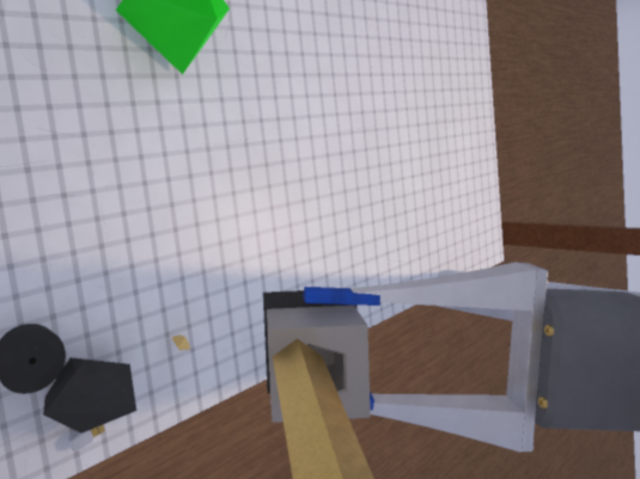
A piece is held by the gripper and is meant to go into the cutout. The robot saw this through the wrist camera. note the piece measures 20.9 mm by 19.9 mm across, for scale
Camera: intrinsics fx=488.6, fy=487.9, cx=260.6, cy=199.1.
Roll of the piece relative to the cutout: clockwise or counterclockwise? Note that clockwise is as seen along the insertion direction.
Clockwise

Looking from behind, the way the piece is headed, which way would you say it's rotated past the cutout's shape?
Clockwise.

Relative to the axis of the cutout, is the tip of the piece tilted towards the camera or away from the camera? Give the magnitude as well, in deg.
Towards, 1°

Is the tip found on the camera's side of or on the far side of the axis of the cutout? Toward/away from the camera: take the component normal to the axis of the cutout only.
Camera's side

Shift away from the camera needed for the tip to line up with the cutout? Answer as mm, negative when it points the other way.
7

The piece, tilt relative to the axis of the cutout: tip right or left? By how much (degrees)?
Left, 2°

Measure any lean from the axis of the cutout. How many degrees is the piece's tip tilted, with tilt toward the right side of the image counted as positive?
-2°
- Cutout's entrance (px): (319, 373)
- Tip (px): (297, 363)
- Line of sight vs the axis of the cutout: 25°
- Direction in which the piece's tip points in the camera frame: [-0.04, -0.08, 1.00]
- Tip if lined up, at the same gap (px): (319, 374)
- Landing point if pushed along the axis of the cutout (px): (297, 363)
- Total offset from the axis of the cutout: 11 mm
